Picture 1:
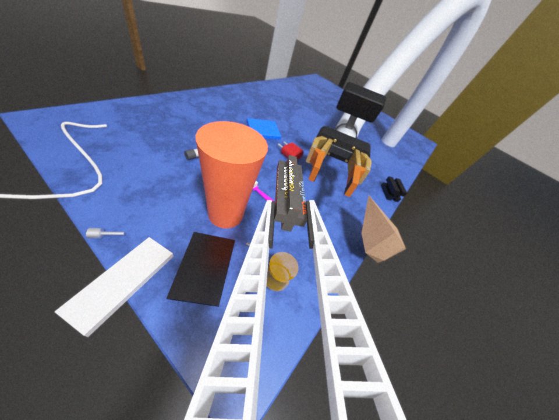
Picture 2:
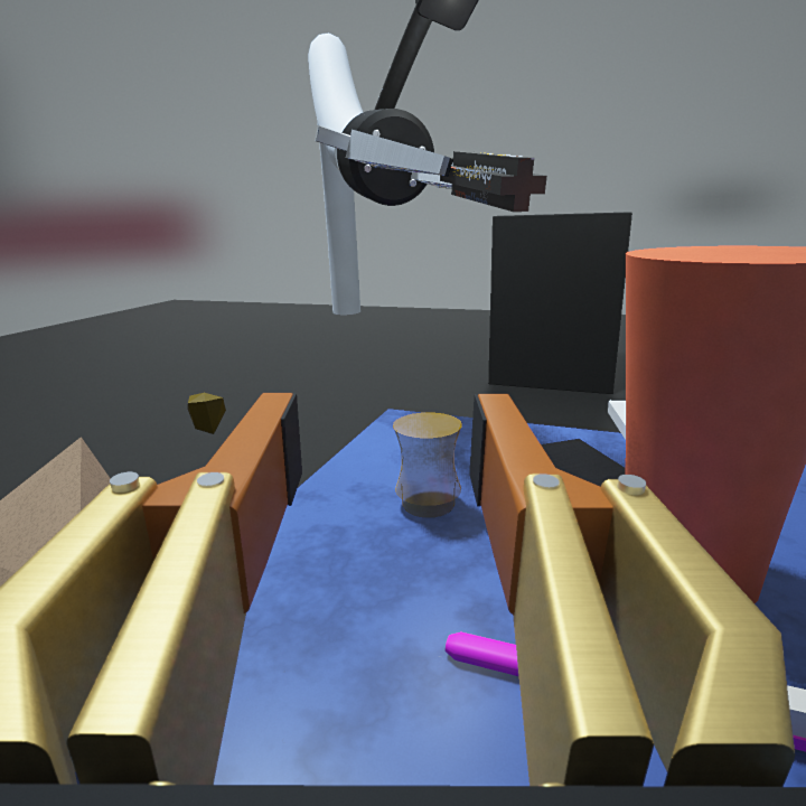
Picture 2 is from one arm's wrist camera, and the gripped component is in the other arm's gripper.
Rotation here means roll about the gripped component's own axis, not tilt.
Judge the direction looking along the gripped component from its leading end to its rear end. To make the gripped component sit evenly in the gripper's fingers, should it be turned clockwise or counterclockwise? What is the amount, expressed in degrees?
Clockwise, 16 degrees
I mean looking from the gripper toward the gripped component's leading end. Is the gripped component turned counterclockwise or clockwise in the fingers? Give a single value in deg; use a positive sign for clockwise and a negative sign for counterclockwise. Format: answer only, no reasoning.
16
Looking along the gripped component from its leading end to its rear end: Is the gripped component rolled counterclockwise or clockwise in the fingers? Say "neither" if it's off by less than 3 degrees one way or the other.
Counterclockwise
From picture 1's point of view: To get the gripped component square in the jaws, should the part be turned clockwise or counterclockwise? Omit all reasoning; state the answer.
Counterclockwise
